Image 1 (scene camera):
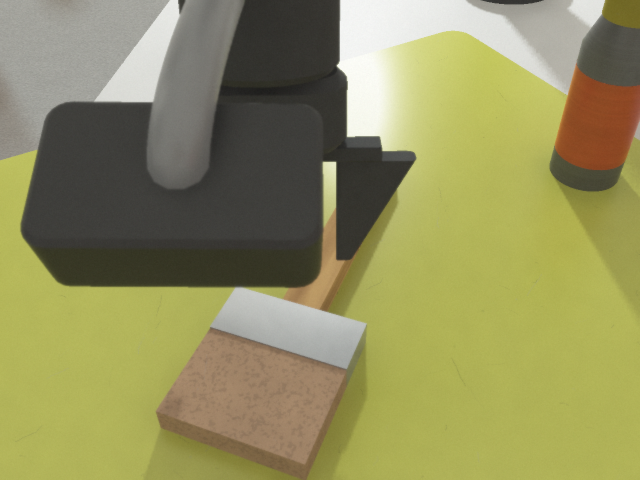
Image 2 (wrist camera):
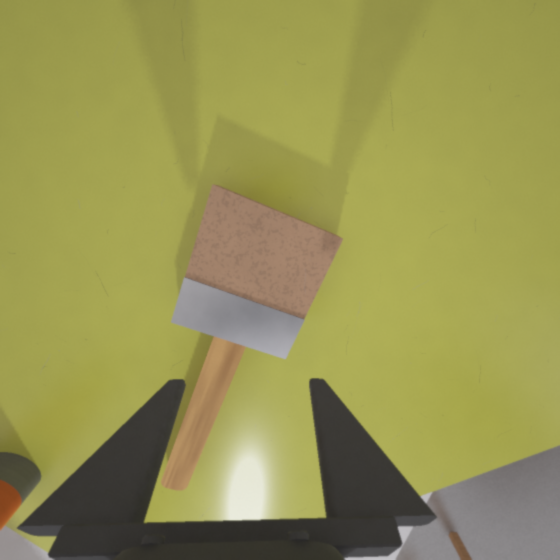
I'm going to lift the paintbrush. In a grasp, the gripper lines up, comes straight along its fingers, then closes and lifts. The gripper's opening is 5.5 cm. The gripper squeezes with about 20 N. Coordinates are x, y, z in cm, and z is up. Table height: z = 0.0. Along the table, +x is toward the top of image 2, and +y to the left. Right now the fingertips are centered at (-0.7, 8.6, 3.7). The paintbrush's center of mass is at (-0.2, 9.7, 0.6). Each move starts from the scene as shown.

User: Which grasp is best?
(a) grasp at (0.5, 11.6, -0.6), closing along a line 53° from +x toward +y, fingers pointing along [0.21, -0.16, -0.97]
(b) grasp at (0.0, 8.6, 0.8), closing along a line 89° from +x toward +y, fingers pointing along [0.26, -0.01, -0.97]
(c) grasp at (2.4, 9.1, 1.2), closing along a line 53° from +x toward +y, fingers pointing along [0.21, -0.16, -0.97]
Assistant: (b)

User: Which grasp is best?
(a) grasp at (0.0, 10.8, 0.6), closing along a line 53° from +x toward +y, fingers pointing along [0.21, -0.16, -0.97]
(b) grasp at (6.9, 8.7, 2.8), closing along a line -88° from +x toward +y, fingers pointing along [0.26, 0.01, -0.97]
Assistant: (a)

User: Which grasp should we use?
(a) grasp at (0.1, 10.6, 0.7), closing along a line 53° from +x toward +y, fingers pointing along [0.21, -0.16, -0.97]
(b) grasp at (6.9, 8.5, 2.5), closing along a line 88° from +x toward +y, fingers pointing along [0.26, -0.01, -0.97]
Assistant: (a)
